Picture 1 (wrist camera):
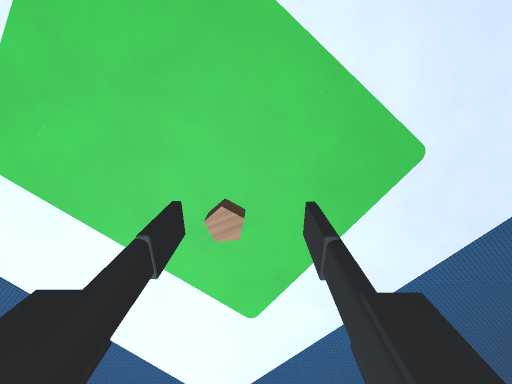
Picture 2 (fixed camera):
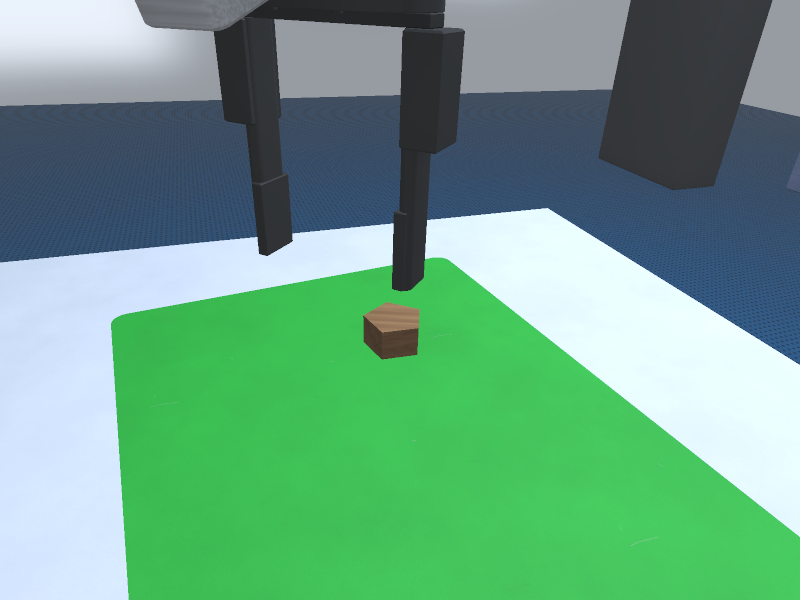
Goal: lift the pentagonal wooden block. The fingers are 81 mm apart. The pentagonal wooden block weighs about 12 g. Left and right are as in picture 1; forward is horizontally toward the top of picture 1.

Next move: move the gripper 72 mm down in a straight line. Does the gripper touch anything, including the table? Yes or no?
Yes
